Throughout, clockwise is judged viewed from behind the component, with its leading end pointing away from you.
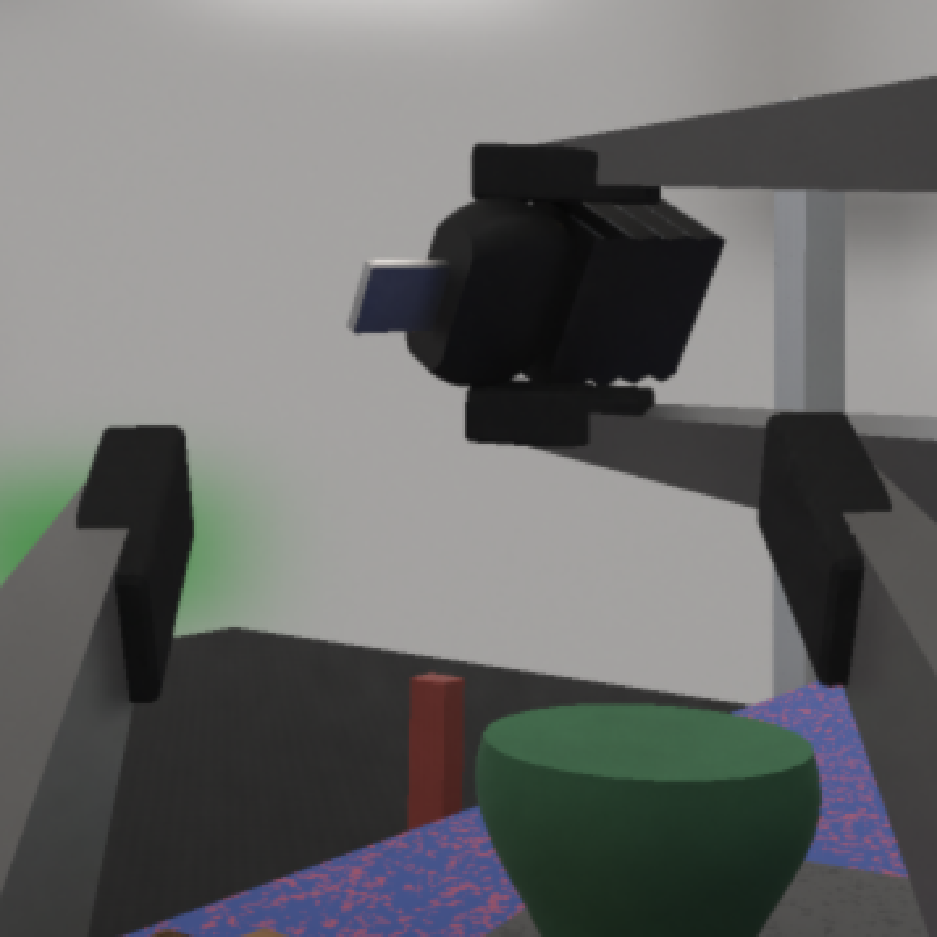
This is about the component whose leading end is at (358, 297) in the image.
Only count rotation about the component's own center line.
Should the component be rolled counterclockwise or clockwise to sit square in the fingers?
clockwise

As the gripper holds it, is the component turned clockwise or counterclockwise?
counterclockwise
